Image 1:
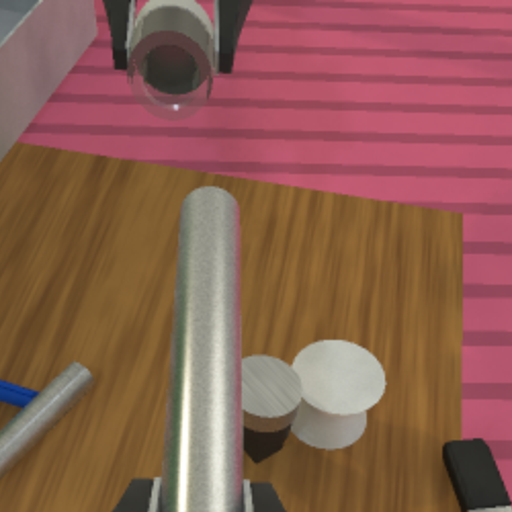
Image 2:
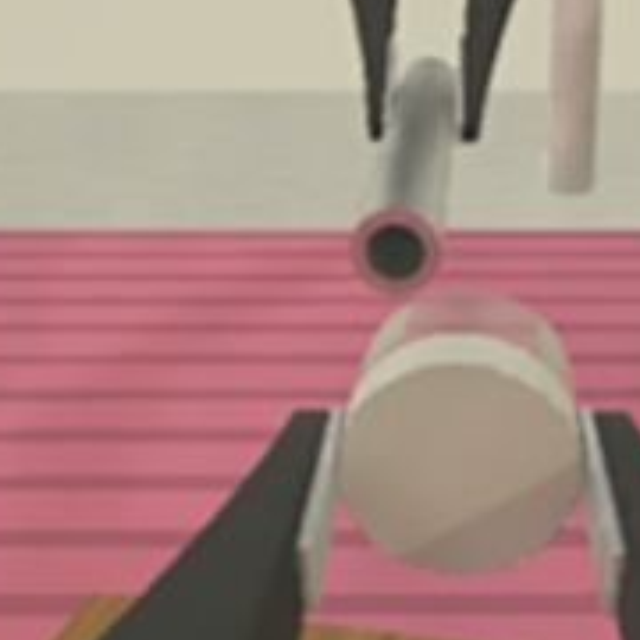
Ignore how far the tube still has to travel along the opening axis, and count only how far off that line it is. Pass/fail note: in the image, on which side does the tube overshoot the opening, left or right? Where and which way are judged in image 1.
Right

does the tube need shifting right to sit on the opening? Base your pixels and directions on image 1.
no

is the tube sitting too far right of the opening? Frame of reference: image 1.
yes

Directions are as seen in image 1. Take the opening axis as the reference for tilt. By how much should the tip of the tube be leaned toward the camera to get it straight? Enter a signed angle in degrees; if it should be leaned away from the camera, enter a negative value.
5°

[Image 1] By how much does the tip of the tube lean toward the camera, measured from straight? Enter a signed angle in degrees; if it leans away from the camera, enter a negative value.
-5°
